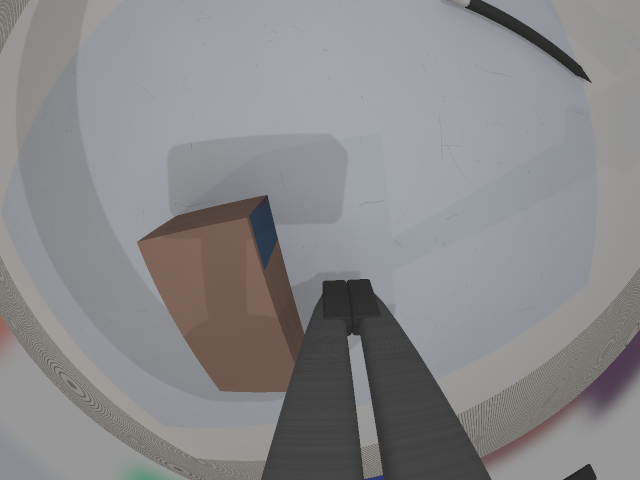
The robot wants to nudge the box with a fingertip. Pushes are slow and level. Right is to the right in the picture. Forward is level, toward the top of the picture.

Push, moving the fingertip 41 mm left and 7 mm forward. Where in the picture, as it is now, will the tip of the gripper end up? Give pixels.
(254, 274)

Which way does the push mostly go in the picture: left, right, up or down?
left

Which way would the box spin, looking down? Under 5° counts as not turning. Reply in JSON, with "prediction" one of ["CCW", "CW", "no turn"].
{"prediction": "CCW"}

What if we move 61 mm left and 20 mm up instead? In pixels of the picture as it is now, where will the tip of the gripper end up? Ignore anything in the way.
(201, 311)

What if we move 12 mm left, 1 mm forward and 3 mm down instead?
(320, 283)
